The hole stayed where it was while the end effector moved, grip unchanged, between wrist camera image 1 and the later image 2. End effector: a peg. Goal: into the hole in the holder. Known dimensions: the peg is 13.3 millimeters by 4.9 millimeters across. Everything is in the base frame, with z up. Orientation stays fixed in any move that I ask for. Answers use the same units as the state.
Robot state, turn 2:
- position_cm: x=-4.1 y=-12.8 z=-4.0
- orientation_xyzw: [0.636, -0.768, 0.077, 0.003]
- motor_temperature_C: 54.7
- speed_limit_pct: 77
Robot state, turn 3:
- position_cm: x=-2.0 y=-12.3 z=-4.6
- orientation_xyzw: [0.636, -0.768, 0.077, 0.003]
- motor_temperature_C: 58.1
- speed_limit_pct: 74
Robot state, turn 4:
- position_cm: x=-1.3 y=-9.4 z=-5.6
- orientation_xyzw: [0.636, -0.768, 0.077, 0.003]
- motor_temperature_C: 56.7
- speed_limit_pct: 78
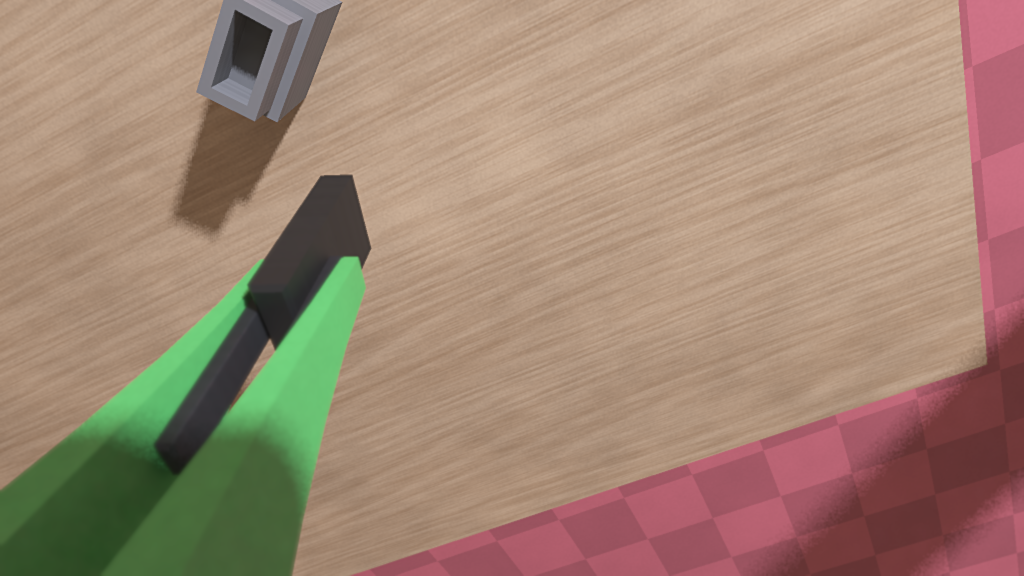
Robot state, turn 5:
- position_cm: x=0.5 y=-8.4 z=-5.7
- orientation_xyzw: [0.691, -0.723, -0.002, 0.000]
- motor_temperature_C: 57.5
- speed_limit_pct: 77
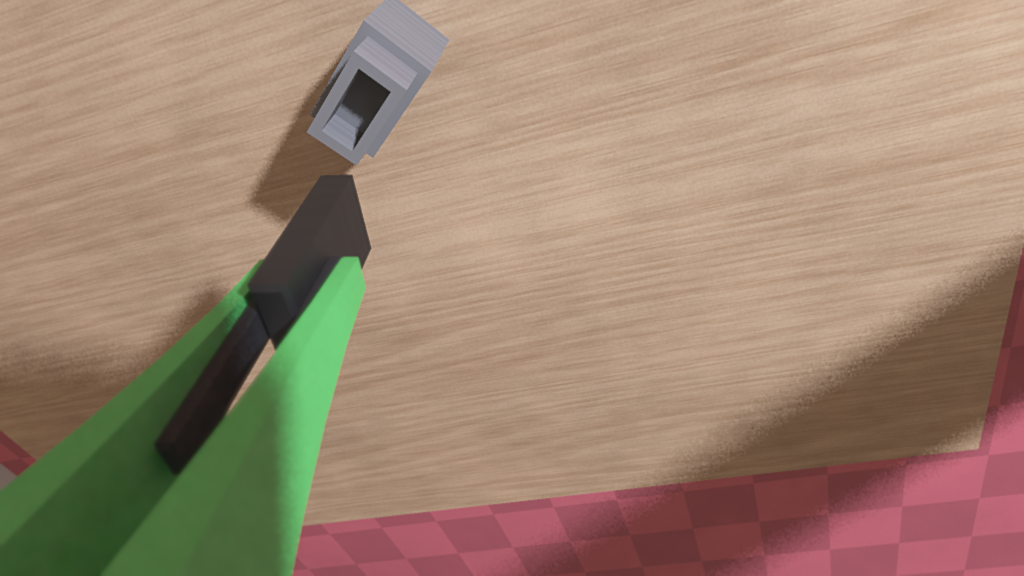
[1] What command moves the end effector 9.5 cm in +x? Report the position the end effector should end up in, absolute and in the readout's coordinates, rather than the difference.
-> x=10.0 y=-8.4 z=-5.7
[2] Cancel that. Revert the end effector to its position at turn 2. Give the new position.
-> x=-4.1 y=-12.8 z=-4.0
